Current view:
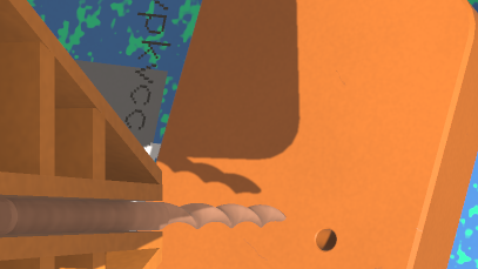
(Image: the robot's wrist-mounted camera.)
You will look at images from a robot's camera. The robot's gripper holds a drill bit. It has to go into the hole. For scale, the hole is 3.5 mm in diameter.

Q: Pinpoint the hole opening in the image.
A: x=325, y=239

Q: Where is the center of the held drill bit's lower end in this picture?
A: x=276, y=216

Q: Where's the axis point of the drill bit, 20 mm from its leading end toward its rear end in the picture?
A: x=194, y=216

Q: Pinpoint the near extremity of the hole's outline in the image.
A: x=335, y=241

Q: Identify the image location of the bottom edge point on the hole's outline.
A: x=323, y=250

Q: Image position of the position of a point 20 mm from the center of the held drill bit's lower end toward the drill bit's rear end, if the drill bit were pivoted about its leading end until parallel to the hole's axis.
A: x=190, y=196

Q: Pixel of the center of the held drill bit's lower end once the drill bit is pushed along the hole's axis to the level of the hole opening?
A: x=334, y=229

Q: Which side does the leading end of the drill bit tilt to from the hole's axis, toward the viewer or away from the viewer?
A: away

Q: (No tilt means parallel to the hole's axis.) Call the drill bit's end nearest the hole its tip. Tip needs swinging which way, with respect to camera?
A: Toward the camera.

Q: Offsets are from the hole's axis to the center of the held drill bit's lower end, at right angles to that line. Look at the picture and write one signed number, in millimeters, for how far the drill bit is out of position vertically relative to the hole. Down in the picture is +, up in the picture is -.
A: -1.8 mm

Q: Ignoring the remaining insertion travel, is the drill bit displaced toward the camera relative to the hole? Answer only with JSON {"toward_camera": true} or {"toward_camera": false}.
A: {"toward_camera": true}

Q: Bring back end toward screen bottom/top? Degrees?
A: Toward screen top, 6°

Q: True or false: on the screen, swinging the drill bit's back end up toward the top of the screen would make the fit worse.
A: False

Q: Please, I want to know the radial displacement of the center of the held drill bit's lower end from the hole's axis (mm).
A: 2.1 mm
